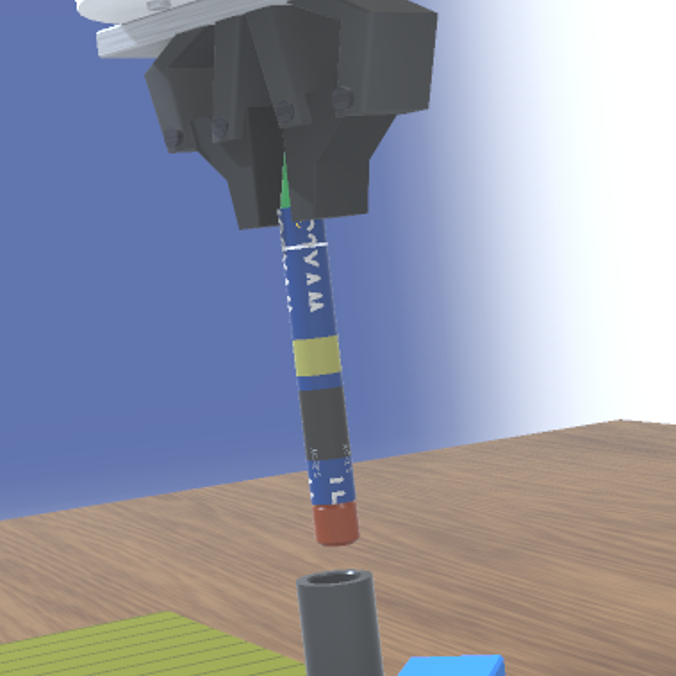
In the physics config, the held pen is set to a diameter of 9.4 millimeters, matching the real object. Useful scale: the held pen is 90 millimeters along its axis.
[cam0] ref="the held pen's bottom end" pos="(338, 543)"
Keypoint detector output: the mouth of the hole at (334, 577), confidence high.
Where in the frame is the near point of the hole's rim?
(334, 582)
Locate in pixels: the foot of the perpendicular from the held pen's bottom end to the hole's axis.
(330, 545)
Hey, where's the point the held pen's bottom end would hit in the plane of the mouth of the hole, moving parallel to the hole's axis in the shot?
(342, 576)
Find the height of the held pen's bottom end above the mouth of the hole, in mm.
6.9
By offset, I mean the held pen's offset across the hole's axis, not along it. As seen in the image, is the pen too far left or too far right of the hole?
Too far right
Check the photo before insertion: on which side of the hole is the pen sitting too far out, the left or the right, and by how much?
The right, 1.8 mm
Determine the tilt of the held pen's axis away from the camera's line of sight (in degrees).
81
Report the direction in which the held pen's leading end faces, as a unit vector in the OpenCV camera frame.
[0.12, 0.99, 0.06]
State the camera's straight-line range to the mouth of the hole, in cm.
35.5 cm
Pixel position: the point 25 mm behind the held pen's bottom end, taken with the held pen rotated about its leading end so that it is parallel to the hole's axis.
(325, 425)
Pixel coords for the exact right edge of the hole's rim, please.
(360, 575)
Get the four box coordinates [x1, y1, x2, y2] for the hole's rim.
[307, 572, 360, 583]
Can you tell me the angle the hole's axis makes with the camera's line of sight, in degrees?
79
